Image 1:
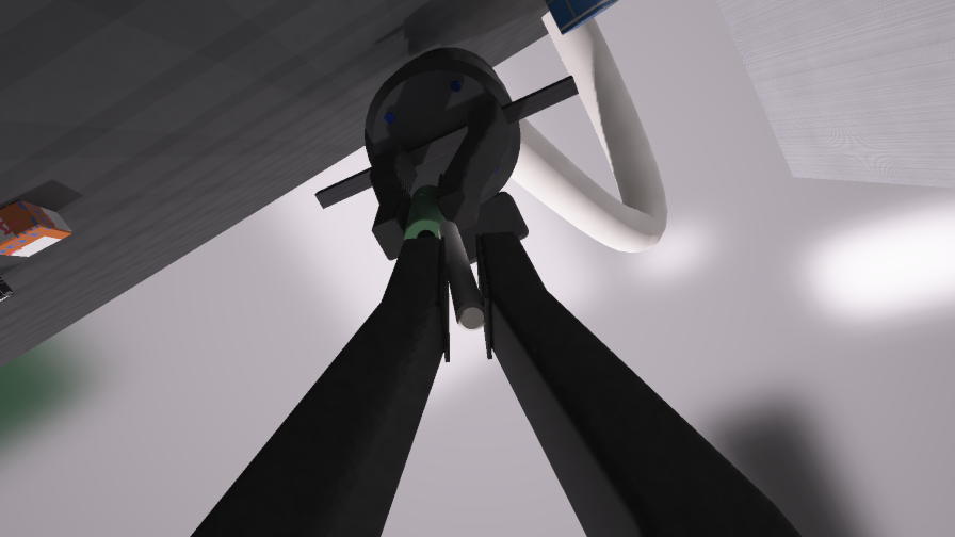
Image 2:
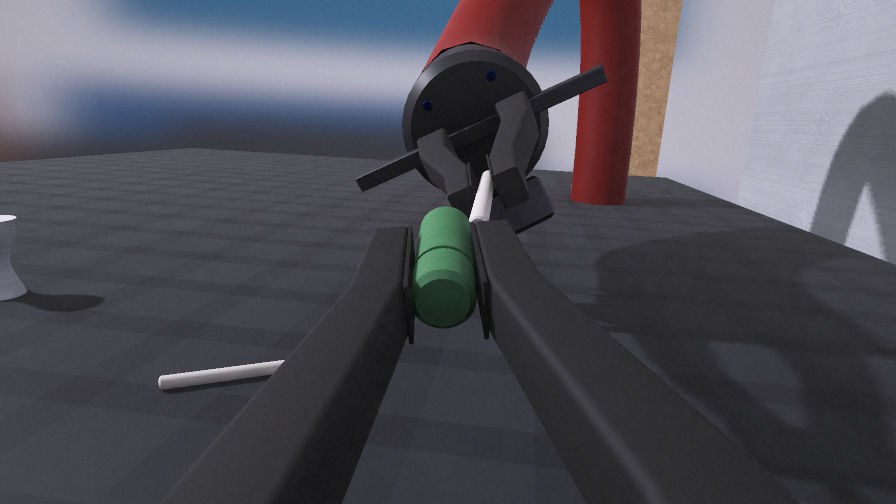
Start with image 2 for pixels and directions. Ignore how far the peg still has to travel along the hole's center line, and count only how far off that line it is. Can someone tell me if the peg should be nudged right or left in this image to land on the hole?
It should be nudged left.
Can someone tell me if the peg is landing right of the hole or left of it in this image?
It's landing right of it.
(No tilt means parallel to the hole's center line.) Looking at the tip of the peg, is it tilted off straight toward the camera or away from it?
Toward
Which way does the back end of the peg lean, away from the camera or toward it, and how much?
Away from the camera, 4 degrees.
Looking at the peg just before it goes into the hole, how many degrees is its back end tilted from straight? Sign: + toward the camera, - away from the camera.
-4°
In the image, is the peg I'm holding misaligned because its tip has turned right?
No
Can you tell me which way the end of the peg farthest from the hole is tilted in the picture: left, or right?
Right
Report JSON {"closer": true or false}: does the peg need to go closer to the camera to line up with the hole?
{"closer": true}
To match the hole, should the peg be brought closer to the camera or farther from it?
Closer
